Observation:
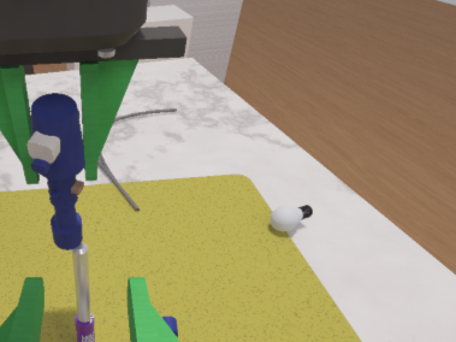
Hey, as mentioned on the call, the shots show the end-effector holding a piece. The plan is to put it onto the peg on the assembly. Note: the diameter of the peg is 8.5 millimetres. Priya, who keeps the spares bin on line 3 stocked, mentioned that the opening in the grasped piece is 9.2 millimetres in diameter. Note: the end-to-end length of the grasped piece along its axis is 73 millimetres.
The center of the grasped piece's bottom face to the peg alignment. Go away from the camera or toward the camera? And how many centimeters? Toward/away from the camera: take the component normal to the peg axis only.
toward, 0.29 cm

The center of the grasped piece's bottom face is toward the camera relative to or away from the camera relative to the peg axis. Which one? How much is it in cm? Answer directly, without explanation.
away, 0.29 cm

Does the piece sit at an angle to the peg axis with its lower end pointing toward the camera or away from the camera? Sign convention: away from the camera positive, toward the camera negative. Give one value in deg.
12

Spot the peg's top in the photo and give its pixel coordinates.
[79, 246]

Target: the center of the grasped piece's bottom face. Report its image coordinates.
[68, 238]

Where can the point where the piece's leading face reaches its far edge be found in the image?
[67, 226]

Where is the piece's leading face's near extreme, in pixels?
[68, 250]

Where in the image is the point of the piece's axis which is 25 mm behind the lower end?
[64, 205]

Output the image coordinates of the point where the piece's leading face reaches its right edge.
[82, 237]

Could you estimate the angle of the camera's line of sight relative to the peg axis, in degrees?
47 degrees

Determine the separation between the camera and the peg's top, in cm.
18.7 cm

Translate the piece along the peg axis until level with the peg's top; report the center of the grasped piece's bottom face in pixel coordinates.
[68, 243]

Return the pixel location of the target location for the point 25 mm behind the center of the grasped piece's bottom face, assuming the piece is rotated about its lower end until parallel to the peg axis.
[64, 197]

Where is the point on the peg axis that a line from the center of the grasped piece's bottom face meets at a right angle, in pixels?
[79, 241]
